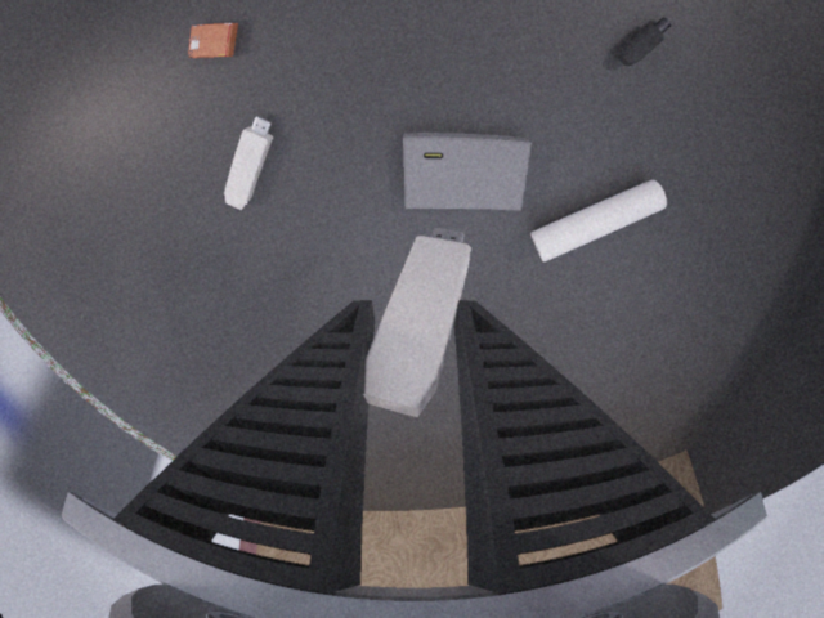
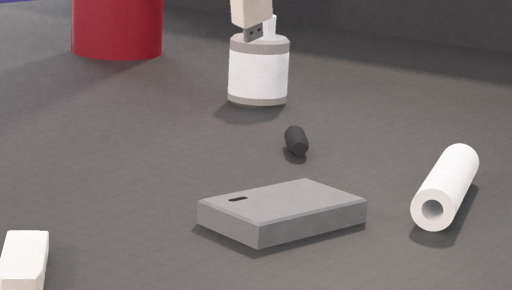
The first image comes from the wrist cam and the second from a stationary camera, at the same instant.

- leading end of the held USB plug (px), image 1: (448, 232)
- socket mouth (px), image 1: (433, 155)
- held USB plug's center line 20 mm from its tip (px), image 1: (430, 288)
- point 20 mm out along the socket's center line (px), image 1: (436, 171)
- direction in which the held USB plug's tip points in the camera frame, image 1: [0.27, -0.77, 0.57]
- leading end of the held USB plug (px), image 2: (253, 38)
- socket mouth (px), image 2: (237, 199)
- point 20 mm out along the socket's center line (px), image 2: (240, 146)
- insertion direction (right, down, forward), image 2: [-0.05, 0.97, 0.24]
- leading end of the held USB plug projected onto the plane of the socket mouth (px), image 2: (245, 200)
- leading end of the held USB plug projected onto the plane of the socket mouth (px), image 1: (435, 162)
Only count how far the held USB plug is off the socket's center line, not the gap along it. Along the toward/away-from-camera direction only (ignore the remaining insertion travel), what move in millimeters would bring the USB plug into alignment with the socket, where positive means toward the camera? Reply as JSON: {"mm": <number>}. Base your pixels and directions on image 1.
{"mm": 3.2}
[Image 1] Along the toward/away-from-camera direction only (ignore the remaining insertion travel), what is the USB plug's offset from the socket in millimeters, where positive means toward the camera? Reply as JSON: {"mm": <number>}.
{"mm": -3.2}
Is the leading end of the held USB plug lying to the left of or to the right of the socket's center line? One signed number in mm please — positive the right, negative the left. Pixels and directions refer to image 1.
0.5
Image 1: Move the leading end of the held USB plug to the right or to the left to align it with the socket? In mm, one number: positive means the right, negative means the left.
-0.5
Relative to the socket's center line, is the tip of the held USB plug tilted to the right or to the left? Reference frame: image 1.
right
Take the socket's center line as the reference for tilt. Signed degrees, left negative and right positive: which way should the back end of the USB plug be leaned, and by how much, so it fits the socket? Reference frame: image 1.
+18°
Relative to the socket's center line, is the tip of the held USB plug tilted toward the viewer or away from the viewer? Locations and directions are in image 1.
toward
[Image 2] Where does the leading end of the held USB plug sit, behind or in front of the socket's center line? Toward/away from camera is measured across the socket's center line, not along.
in front
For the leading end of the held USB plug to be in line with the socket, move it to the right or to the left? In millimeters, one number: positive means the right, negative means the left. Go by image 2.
-2.9
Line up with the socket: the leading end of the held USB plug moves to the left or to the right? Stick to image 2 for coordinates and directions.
left
